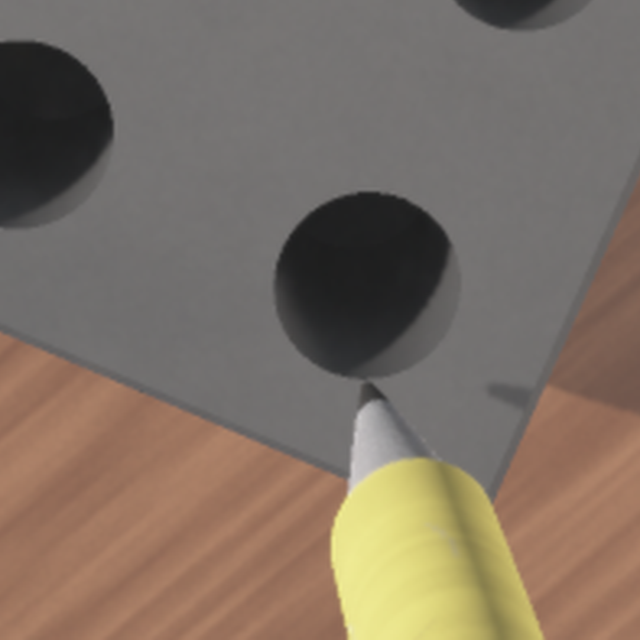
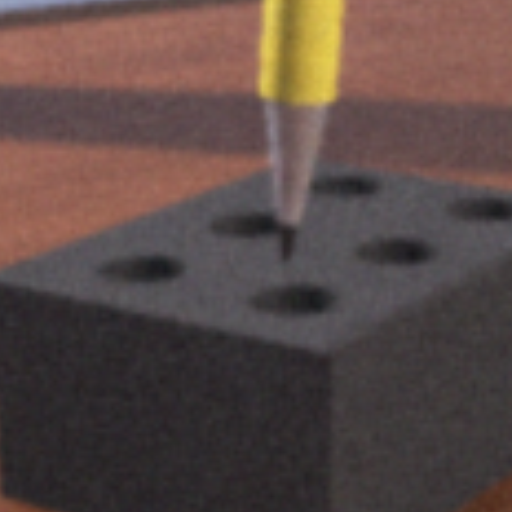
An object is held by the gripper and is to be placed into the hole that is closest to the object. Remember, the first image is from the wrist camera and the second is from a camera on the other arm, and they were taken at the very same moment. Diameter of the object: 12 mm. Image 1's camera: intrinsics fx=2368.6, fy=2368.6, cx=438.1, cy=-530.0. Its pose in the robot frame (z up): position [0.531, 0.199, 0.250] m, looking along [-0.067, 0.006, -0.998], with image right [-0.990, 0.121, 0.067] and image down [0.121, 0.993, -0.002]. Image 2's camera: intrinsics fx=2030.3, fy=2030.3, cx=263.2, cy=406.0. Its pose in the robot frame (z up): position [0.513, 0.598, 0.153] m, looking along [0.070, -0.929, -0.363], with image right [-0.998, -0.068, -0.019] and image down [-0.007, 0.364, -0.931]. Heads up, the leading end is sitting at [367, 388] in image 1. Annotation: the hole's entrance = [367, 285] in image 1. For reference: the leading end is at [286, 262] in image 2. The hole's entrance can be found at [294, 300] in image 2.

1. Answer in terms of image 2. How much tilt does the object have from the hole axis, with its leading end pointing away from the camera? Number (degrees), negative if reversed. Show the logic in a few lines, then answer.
If it were straight, the object would be seen about 73° from end-on
It's seen about 72° from end-on
Its back end leans 73 - 72 = 1° nearer to the camera, so its leading end points further from the camera
=> 1

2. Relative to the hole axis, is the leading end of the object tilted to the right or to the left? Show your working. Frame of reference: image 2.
Leading end at [286, 262]
30 mm back along its center line: [298, 85]
If it were straight, that would be at [283, 83]
The difference has a component of 14.7 px to the right
At about 6.22 px/mm, that's 14.7 / 6.22 = 2.4 mm
Its back end leans asin(2.4 / 30) = 5° that way, so its leading end points to the left
=> left

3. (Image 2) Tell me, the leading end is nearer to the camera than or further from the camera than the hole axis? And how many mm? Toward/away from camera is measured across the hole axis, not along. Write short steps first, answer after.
Image 2: leading end at [286, 262], hole at [294, 300]
Image 1: leading end at [367, 388], hole at [367, 285]
Let g be the gap along the axis, d the offset away from image 2's camera, and s the offset to the right in image 2
s ≈ -1.3 mm
In image 2 it looks 6.3 mm out along the axis: 0.95 g + 0.31 d = 6.3
In image 1 it looks 8.0 mm out along the axis: 0.33 g - 0.94 d - 0.07 s = 8.0
Solving: g = 8.4 mm, d = -5.5 mm
=> 5.5 mm nearer

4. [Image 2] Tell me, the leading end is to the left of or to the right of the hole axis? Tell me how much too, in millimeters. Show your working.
Leading end at [286, 262], hole at [294, 300]
Gap along the axis ≈ 8.5 mm
Pushed straight in, it lands at [287, 310]
Its miss has a component of 7.7 px to the left
Scale that way ≈ 5.91 px/mm
Offset = 7.7 / 5.91 = 1.3 mm
=> 1.3 mm left
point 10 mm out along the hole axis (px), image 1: [371, 327]
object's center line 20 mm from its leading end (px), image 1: [399, 491]
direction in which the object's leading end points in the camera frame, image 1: [-0.15, 0.00, 0.99]
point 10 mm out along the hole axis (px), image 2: [293, 243]
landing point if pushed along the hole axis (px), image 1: [364, 350]

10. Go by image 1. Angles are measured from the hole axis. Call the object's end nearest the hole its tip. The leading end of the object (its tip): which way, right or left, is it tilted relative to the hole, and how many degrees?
Left, 5°

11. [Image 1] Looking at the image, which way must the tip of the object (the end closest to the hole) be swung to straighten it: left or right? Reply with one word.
right
